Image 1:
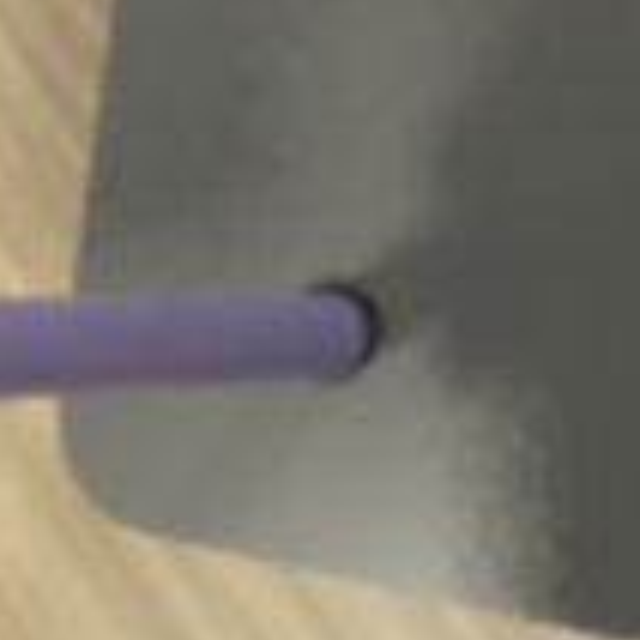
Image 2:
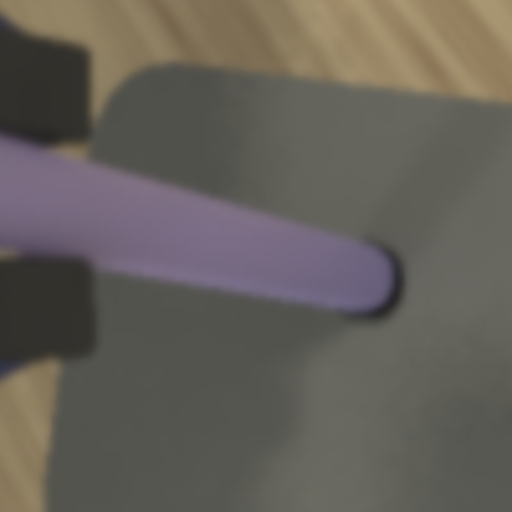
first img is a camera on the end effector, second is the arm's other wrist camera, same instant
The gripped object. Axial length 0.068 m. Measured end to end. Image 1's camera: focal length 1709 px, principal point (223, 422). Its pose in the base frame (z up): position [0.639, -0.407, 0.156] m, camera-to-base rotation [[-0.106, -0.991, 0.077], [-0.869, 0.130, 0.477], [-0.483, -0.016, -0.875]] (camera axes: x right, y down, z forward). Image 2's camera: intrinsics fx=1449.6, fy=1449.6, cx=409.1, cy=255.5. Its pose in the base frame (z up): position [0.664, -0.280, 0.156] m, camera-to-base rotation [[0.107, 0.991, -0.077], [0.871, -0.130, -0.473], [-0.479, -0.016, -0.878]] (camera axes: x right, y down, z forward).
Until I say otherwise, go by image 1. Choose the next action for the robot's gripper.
Swing the gripped object's tail end 6 degrees up in the image and 10 degrees closer to the camera, pivoting on its leading end. Then push it straight in.
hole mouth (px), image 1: (332, 330)
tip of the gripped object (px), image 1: (331, 336)
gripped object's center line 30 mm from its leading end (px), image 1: (61, 346)
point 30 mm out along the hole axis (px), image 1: (130, 300)
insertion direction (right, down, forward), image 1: [0.48, 0.02, 0.88]
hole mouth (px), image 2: (367, 283)
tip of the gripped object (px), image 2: (361, 277)
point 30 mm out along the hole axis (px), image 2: (177, 283)
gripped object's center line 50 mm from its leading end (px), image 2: (96, 216)
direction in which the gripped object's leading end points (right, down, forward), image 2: [0.31, 0.09, 0.95]
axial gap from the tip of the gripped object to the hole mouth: 0.8 mm
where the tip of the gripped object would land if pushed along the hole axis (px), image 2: (365, 277)
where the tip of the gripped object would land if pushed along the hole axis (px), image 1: (335, 337)
